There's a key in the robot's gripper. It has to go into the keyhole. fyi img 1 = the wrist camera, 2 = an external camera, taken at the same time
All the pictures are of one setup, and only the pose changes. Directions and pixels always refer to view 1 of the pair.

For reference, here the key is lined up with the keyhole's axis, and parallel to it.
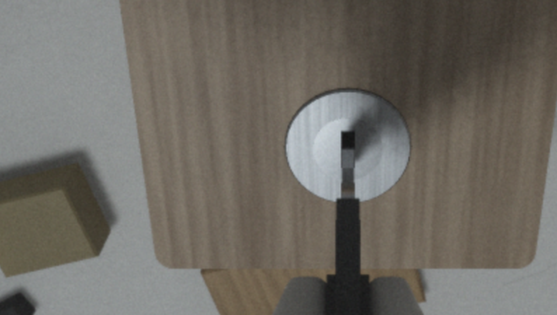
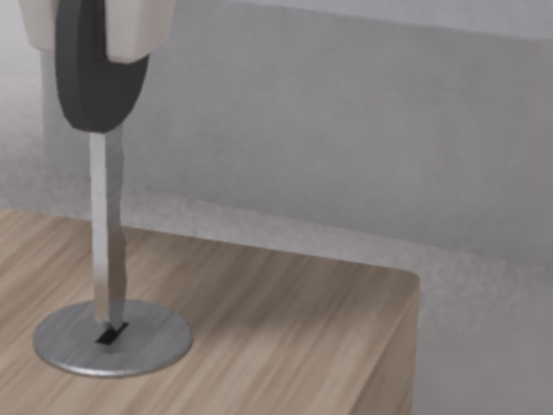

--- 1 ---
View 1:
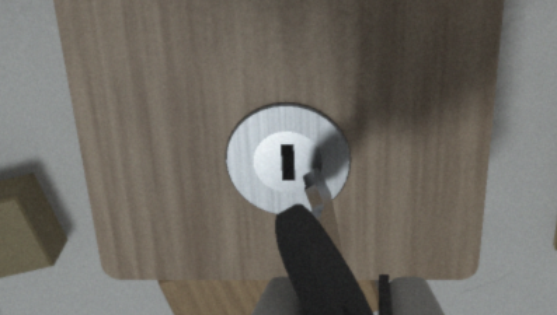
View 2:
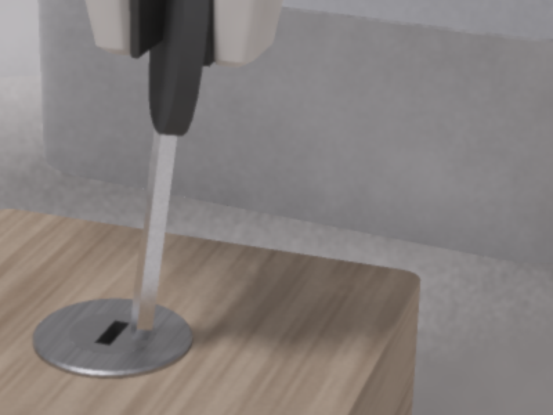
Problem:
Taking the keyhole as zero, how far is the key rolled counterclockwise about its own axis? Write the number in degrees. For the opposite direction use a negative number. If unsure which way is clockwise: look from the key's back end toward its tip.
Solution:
29
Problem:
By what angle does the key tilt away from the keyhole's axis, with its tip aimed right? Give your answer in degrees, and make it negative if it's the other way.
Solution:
-5
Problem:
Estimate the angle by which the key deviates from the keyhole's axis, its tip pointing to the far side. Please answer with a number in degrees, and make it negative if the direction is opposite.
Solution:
7
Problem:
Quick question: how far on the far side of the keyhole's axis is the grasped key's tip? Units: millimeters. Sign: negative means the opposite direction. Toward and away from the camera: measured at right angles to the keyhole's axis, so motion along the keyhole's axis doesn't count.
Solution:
1.4

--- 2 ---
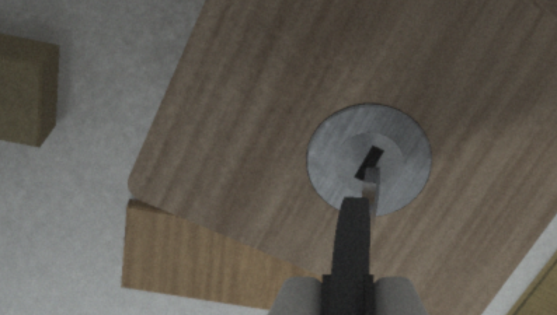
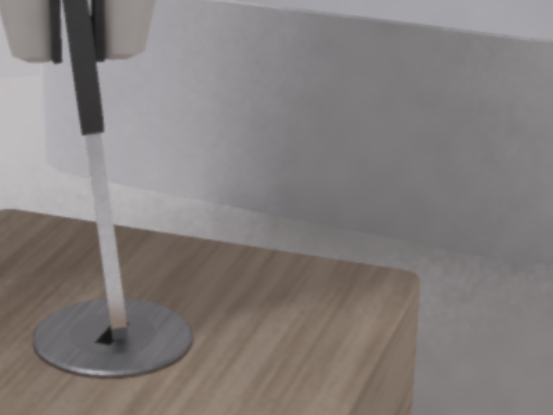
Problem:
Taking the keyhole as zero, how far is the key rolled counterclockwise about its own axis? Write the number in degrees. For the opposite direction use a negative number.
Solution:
27
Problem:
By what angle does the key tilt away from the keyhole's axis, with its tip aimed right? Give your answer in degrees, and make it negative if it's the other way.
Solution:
5
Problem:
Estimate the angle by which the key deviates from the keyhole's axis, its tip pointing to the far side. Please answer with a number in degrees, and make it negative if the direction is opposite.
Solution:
6
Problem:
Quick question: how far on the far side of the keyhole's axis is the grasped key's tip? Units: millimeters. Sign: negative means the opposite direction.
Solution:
1.9

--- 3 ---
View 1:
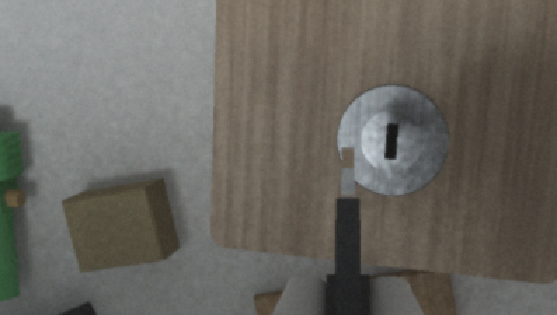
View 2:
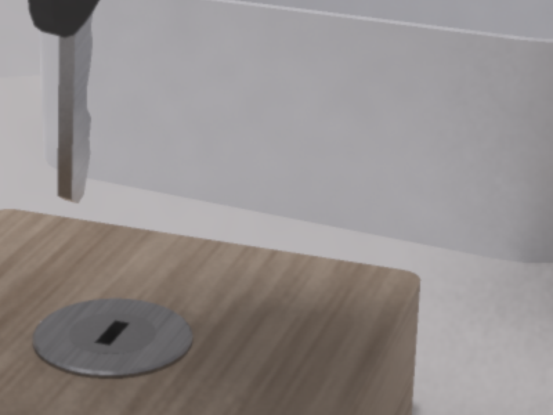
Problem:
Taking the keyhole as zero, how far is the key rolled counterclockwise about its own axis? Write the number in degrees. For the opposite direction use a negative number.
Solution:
2
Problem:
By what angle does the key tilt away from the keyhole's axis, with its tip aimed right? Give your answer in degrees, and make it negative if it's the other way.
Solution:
-9
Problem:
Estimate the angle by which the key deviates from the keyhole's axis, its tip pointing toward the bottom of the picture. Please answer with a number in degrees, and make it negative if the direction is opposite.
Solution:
-16
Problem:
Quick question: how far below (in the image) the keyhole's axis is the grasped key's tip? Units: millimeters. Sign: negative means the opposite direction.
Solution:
-1.2

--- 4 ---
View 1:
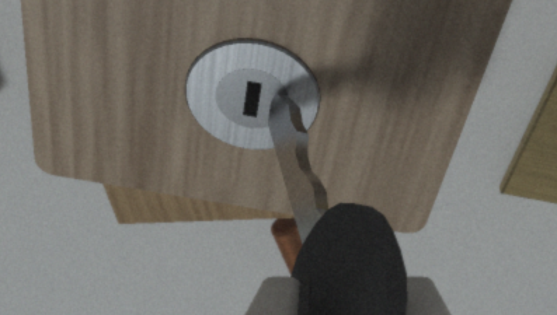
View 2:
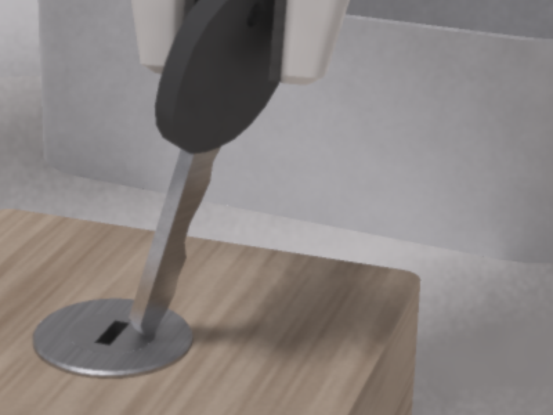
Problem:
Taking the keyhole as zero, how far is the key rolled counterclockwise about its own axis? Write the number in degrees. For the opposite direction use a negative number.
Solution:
-17
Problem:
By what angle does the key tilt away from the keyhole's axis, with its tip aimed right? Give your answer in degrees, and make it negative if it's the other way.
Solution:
-16
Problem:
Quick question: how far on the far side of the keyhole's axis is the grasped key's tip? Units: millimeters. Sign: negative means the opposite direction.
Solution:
-1.7
